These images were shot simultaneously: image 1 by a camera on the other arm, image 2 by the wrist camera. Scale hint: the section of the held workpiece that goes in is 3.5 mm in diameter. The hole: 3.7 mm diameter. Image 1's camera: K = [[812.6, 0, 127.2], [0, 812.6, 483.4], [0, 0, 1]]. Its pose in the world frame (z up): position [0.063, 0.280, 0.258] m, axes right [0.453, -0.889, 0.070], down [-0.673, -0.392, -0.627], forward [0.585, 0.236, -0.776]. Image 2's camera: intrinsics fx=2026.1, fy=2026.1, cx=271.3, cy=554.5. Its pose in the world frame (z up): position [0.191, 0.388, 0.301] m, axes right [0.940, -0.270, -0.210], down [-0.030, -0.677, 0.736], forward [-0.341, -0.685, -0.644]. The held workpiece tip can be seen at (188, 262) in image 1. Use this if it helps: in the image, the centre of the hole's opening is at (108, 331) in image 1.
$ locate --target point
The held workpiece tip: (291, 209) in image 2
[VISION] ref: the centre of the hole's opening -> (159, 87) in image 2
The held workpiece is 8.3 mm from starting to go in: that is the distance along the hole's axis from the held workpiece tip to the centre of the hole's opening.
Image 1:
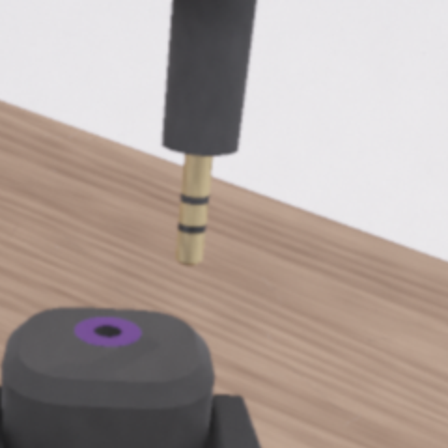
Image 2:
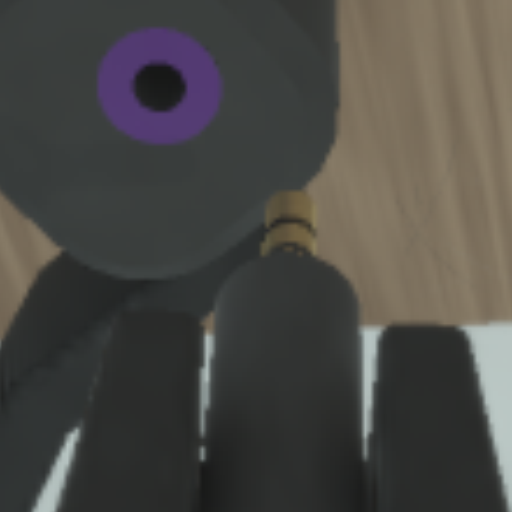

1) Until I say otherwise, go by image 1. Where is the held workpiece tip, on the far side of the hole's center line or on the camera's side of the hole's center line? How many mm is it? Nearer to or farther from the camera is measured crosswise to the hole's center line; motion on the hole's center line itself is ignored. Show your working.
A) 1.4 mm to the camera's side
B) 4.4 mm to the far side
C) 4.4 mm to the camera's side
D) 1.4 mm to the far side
Image 1: tip at (188, 262), hole at (108, 331)
Image 2: tip at (291, 209), hole at (159, 87)
Let g be the gap along the axis, d the offset away from image 1's camera, and s the offset to the right in image 1
s ≈ 9.6 mm
In image 1 it looks 9.2 mm out along the axis: 0.91 g + 0.42 d - 0.02 s = 9.2
In image 2 it looks 6.5 mm out along the axis: 0.43 g - 0.67 d + 0.61 s = 6.5
Solving: g = 8.3 mm, d = 4.4 mm
Final answer: B
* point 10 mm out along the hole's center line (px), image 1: (111, 256)
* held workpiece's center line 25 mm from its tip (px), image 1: (210, 40)
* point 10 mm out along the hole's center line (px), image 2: (149, 152)
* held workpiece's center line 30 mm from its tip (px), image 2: (282, 464)
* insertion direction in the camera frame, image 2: [0.02, -0.61, 0.79]
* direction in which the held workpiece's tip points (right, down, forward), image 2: [0.02, -0.61, 0.79]
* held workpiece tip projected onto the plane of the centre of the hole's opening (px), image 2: (293, 153)
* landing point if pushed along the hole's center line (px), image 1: (182, 322)
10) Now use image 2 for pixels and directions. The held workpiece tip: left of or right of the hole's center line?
right
